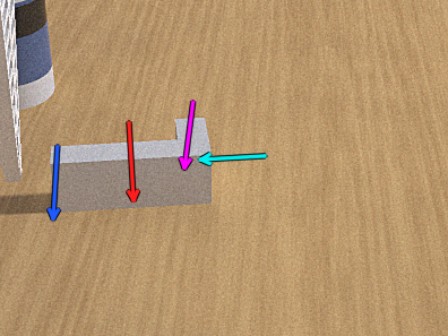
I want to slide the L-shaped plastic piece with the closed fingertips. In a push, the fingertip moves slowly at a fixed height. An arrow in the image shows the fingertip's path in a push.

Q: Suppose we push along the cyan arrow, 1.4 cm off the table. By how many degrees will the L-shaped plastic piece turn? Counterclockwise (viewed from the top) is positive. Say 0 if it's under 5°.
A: 0
